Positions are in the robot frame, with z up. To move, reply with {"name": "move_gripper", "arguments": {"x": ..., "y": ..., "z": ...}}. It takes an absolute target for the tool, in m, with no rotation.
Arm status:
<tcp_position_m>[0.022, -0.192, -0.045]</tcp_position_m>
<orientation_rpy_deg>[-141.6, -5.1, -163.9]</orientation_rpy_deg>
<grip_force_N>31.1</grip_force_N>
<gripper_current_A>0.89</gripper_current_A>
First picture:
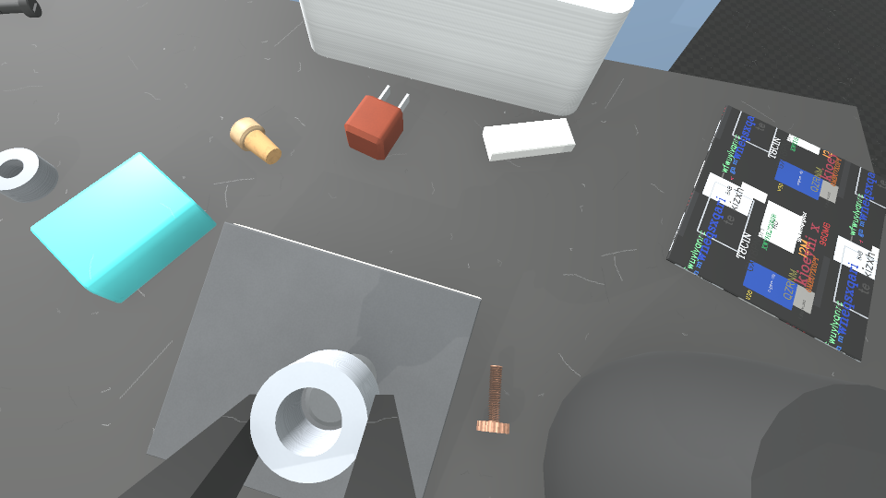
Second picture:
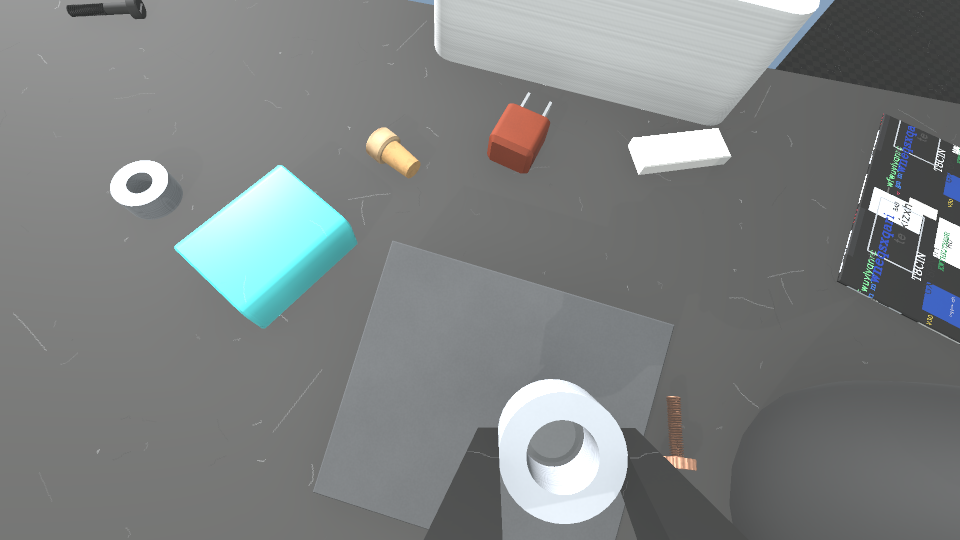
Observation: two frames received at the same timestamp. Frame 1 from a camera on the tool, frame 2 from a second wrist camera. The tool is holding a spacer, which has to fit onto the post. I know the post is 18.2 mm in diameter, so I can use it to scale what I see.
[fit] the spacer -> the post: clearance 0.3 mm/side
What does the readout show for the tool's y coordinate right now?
-0.192

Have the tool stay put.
{"name": "move_gripper", "arguments": {"x": 0.022, "y": -0.192, "z": -0.045}}
